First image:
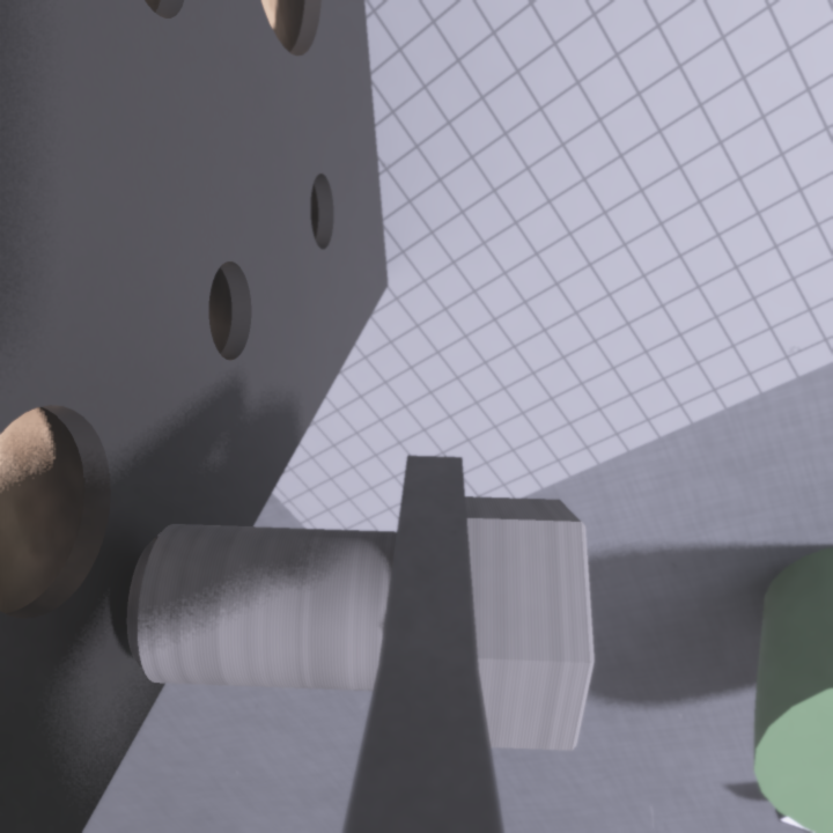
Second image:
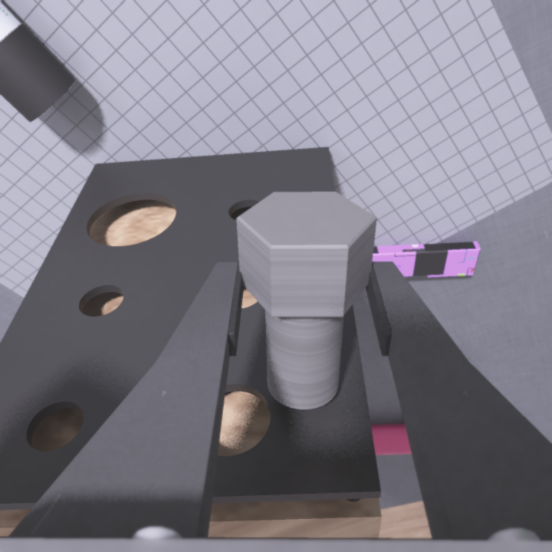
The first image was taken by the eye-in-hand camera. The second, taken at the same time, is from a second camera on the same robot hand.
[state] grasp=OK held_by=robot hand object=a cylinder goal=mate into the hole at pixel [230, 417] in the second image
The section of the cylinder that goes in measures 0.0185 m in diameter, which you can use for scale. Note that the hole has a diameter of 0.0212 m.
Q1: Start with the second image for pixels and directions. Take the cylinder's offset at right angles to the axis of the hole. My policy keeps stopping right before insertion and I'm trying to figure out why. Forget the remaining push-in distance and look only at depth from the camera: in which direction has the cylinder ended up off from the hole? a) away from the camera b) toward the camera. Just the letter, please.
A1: a
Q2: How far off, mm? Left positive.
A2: -20 mm
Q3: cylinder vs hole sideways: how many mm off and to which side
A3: 20 mm, right
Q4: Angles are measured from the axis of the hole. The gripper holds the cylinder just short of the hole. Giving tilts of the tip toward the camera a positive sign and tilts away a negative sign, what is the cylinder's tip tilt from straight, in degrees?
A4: +8.3°
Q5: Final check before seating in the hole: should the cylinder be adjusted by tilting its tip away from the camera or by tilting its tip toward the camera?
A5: It should be adjusted by tilting its tip 8.3° away from the camera.
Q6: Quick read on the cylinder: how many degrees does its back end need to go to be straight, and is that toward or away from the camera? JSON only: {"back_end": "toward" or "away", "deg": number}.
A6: {"back_end": "toward", "deg": 8.3}
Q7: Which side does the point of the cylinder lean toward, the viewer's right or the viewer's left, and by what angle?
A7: The viewer's left, 5.3°
